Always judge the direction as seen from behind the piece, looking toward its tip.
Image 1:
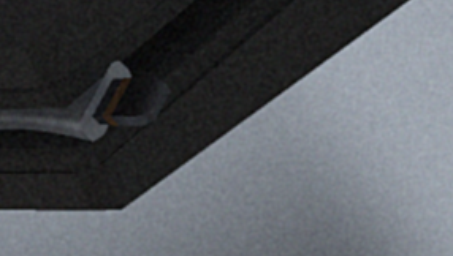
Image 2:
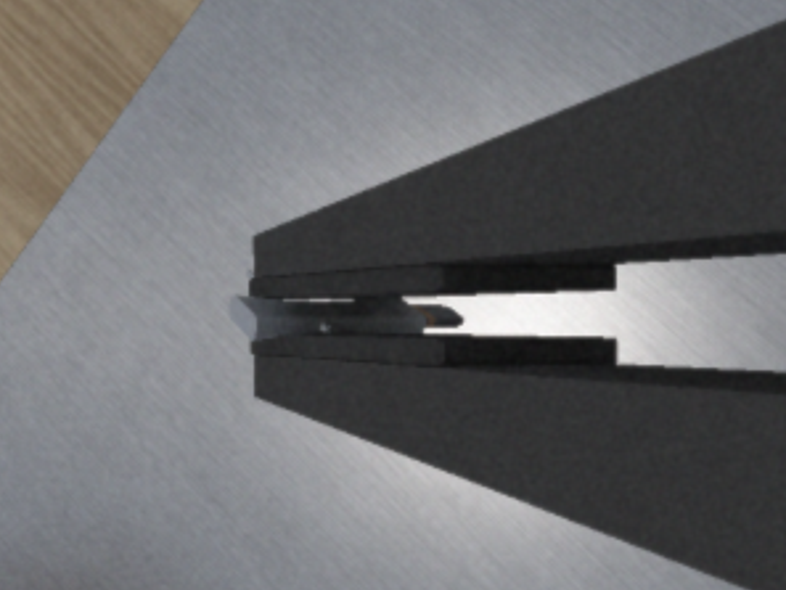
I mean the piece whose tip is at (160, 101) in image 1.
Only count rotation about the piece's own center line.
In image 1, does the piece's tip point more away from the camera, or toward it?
toward
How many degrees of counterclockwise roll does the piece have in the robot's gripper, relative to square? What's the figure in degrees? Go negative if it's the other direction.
-23
